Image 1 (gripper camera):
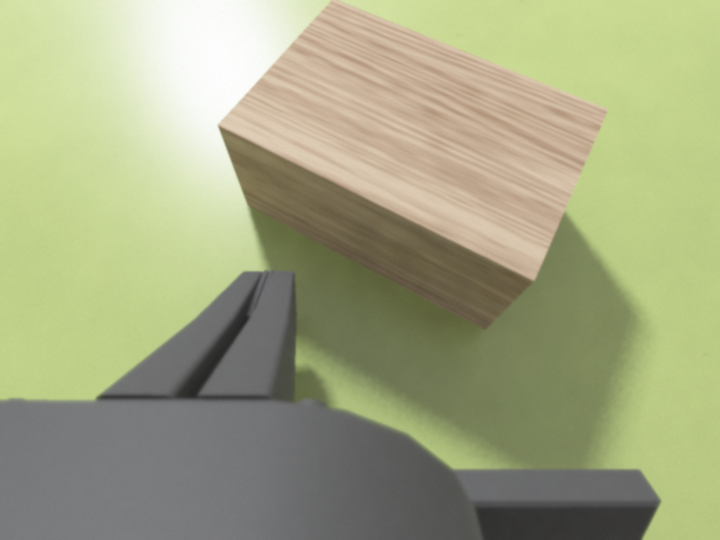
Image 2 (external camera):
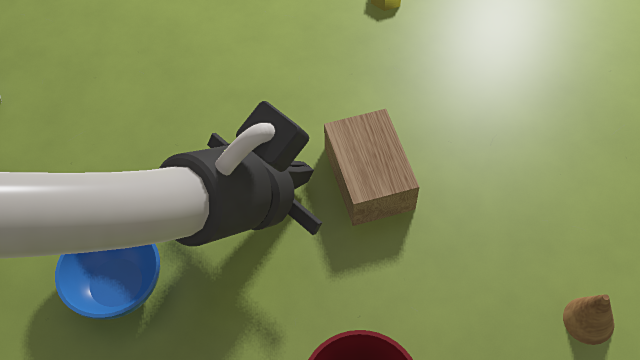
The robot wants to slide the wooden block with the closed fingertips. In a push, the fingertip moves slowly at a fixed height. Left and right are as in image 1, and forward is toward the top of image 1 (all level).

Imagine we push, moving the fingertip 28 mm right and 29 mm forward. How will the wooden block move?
It slides along with almost no turn.

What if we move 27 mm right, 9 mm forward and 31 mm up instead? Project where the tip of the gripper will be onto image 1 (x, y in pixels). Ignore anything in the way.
(374, 205)

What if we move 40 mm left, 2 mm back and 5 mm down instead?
(132, 303)

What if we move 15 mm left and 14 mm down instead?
(229, 308)

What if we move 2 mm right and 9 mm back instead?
(273, 323)

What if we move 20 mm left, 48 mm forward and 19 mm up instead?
(201, 106)

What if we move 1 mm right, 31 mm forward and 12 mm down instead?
(286, 217)
